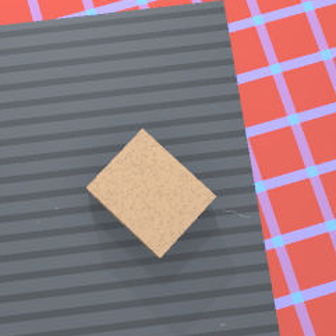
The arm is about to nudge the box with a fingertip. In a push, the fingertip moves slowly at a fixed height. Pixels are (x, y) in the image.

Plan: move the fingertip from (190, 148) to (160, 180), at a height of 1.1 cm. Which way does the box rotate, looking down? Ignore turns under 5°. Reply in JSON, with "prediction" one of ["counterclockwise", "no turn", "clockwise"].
{"prediction": "no turn"}
